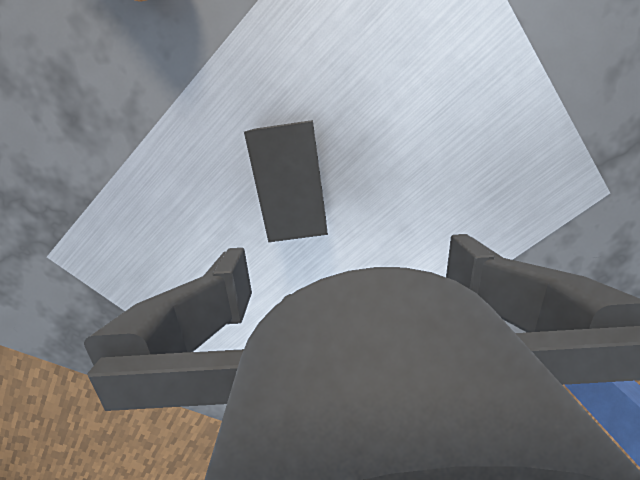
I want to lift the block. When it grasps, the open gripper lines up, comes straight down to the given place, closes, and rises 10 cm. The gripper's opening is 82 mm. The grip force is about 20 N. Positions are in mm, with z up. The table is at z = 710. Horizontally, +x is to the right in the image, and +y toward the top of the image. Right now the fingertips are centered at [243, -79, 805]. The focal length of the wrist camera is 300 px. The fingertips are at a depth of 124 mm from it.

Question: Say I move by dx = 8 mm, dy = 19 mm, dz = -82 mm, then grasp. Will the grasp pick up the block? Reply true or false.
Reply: false
